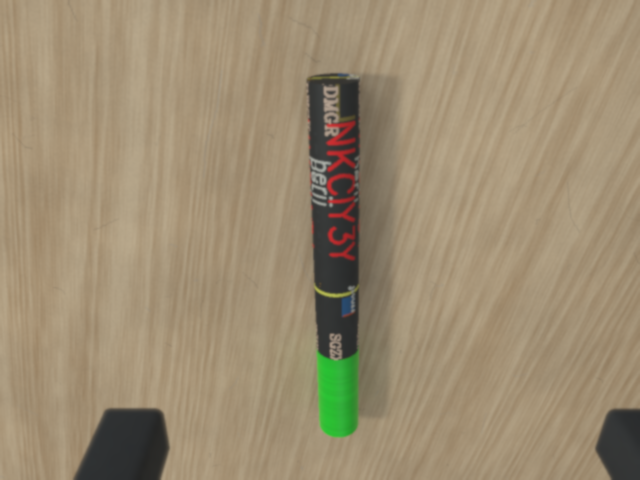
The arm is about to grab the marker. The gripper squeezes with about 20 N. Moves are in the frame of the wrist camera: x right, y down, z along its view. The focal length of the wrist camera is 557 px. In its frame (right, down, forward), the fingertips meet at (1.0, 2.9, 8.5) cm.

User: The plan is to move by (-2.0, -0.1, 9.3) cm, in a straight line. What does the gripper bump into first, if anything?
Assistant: Nothing

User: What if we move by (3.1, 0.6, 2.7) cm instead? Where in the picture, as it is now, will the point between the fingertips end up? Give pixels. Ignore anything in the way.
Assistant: (524, 416)

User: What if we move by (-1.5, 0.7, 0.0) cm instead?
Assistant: (286, 474)

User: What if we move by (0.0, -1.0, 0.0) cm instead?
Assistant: (383, 364)

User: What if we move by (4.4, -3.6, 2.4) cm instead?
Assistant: (593, 205)
